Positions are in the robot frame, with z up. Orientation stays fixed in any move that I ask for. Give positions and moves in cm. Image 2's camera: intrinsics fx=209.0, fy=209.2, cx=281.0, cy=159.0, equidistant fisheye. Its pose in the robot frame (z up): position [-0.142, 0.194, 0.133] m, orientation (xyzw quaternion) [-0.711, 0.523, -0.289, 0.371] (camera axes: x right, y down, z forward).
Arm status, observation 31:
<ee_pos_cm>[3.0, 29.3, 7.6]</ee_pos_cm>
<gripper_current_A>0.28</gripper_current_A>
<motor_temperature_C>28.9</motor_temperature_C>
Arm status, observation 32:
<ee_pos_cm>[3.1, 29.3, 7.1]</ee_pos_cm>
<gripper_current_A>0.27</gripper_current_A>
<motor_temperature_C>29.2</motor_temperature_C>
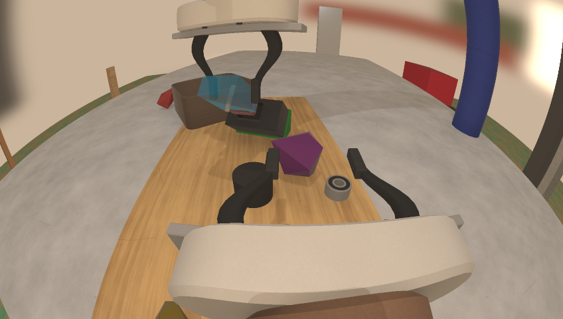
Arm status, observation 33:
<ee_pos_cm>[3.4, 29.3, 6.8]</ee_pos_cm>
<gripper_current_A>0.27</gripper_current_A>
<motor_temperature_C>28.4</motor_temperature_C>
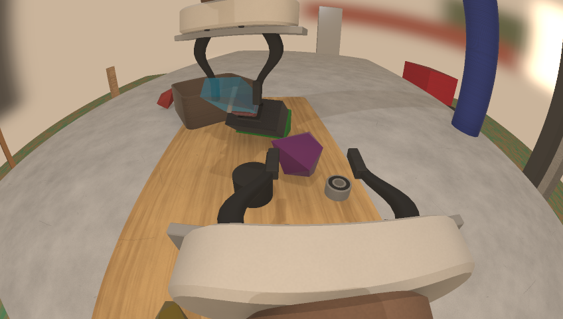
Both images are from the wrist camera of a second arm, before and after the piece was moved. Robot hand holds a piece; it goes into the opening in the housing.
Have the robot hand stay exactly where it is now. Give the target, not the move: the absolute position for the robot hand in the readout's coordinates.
[3.4, 29.3, 6.8]
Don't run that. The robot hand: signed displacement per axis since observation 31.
[0.4, 0.0, -0.8]
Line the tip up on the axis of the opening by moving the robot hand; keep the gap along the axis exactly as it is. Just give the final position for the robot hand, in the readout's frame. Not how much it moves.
[3.4, 29.3, 6.8]
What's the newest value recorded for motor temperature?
28.4 C
